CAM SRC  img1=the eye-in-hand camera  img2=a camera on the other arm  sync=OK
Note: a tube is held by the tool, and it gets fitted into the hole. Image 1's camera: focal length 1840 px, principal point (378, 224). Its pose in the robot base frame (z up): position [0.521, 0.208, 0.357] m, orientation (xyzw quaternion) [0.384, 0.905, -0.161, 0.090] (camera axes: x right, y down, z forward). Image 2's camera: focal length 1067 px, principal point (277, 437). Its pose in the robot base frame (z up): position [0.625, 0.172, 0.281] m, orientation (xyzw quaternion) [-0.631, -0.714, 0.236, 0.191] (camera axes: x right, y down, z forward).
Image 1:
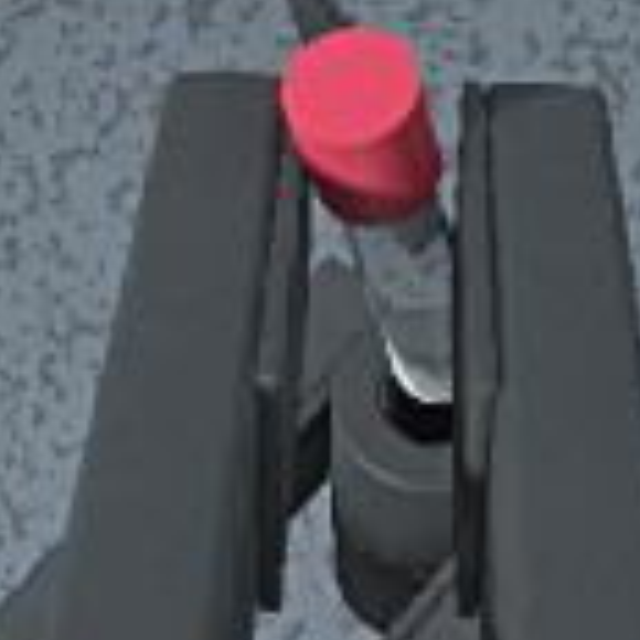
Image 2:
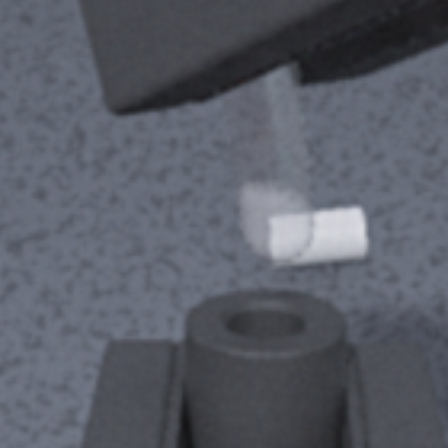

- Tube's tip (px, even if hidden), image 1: (445, 376)
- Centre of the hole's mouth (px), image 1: (434, 394)
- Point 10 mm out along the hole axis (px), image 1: (438, 348)
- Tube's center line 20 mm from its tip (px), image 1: (413, 277)
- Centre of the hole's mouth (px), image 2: (266, 318)
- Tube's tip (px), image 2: (282, 257)
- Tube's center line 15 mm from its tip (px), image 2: (267, 139)
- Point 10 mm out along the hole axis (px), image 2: (266, 243)
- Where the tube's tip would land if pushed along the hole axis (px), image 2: (281, 323)
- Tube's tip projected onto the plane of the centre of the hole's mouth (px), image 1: (441, 414)

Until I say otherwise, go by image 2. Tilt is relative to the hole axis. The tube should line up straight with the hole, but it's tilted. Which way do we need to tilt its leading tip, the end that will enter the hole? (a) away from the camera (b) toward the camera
b

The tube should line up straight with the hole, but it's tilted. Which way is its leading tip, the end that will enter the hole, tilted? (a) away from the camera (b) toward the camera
a

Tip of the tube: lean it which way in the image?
Left

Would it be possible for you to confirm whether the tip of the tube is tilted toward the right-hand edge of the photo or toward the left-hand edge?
It is tilted toward the right-hand edge.
